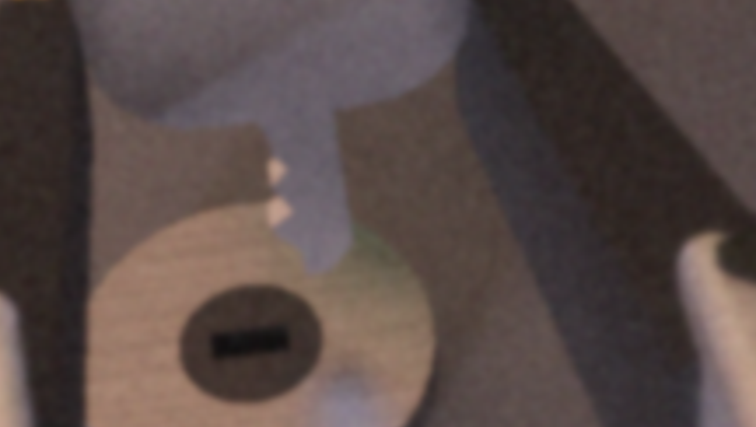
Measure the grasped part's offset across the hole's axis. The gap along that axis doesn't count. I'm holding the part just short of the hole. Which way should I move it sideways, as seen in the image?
Left.

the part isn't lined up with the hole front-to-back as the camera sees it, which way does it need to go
forward, toward the camera

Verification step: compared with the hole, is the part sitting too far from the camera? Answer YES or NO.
YES
